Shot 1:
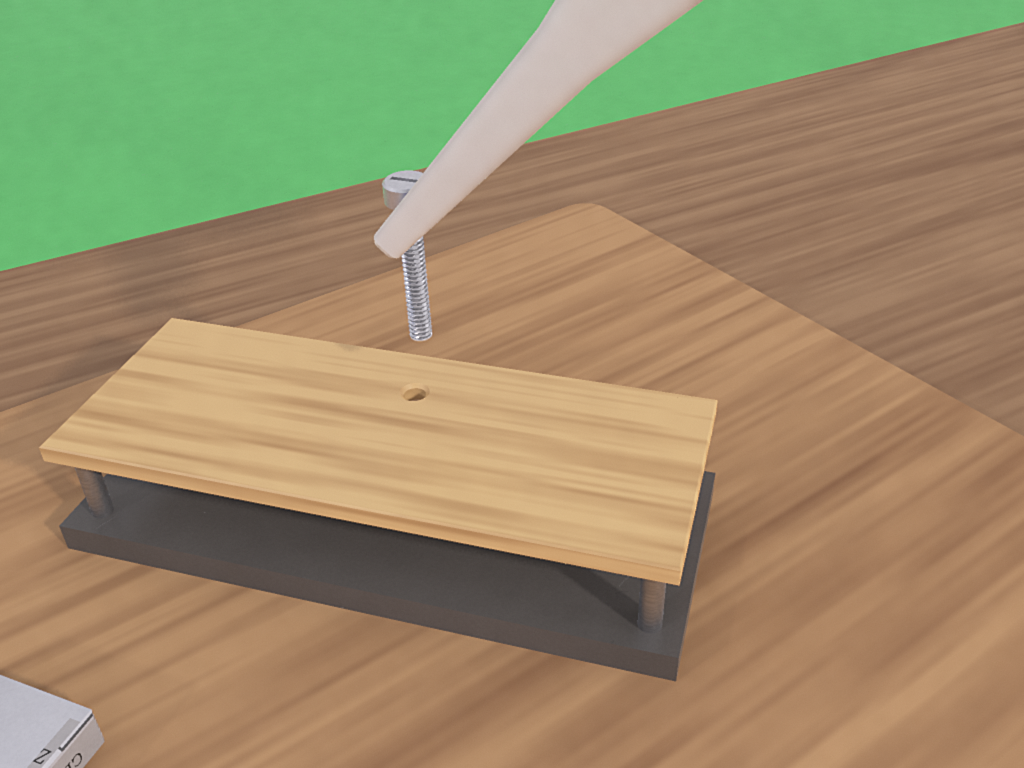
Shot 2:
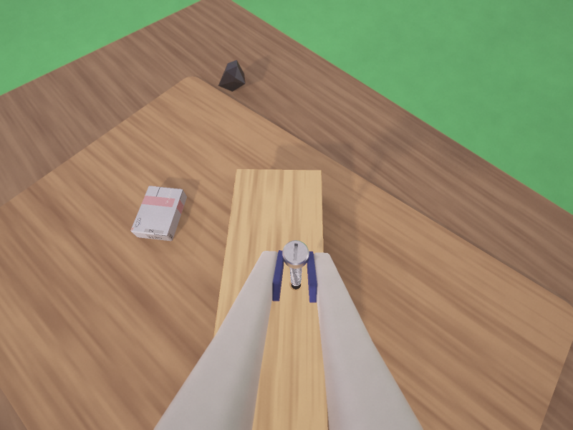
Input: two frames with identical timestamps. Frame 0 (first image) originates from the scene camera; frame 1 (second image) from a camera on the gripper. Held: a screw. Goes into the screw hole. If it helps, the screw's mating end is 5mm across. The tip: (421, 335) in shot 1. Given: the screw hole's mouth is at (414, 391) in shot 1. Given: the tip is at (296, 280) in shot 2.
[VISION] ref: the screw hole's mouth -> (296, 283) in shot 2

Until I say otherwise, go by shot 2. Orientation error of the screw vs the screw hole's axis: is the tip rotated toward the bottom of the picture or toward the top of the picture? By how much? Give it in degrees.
0 degrees

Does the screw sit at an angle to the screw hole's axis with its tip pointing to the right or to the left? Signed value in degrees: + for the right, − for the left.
1

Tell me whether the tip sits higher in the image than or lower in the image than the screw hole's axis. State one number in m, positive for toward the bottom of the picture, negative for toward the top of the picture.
0.0030

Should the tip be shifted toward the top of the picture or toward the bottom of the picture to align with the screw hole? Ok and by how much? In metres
0.0030 m up
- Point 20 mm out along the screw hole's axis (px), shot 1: (407, 318)
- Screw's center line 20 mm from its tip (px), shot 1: (413, 256)
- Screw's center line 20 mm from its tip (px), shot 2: (295, 267)
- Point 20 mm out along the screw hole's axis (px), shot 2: (296, 272)
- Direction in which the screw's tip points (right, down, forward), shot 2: [0.03, 0.47, 0.88]
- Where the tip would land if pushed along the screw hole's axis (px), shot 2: (295, 289)
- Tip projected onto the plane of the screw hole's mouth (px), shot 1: (426, 394)

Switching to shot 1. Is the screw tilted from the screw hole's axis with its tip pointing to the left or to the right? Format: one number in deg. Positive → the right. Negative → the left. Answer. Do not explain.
0

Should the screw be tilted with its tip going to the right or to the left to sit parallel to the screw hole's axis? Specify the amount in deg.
0 degrees

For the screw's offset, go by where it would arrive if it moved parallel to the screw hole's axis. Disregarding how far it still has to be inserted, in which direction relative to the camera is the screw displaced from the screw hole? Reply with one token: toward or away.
toward

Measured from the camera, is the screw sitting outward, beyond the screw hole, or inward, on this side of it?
Inward
